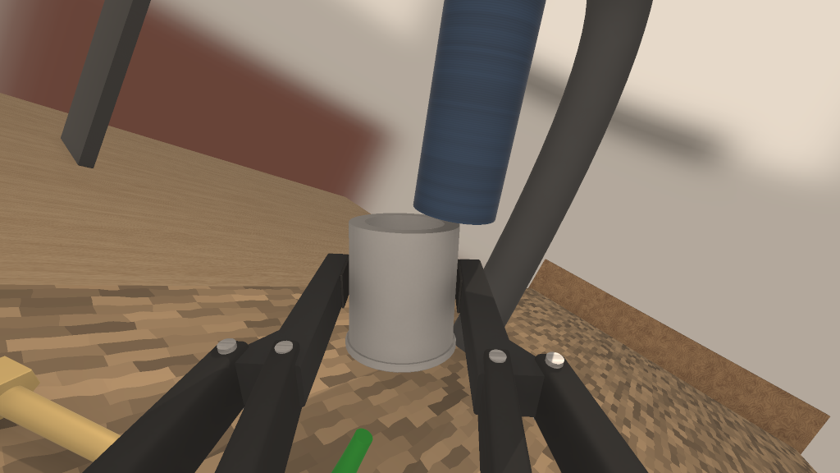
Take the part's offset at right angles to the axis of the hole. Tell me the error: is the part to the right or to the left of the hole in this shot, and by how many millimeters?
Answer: To the right, 19.1 millimeters
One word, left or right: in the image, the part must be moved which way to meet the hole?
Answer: left
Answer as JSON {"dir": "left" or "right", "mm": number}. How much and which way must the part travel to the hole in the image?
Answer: {"dir": "left", "mm": 19.1}
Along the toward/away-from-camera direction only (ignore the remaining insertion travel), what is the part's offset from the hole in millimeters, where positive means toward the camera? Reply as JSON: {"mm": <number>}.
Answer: {"mm": 6.1}
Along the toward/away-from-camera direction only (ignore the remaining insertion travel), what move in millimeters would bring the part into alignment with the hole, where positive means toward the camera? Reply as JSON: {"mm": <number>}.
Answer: {"mm": -6.1}
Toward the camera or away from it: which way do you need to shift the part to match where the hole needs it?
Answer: Away
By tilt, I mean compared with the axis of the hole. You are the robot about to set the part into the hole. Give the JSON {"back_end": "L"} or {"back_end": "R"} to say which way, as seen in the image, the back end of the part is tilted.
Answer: {"back_end": "R"}
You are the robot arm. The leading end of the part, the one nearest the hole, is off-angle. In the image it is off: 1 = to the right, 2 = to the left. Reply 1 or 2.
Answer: 2
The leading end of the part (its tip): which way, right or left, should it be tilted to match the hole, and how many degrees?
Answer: Right, 7°
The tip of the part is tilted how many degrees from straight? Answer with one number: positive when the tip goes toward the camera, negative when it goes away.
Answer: -6°
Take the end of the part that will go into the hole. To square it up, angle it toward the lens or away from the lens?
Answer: Toward the lens
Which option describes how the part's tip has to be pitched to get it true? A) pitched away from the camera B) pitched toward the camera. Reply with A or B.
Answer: B
